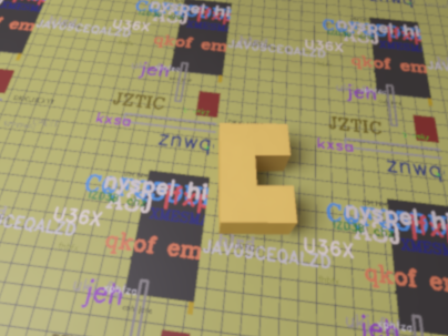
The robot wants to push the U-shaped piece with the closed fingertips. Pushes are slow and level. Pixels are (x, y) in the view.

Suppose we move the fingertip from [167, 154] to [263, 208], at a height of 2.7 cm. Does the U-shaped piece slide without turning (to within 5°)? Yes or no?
No
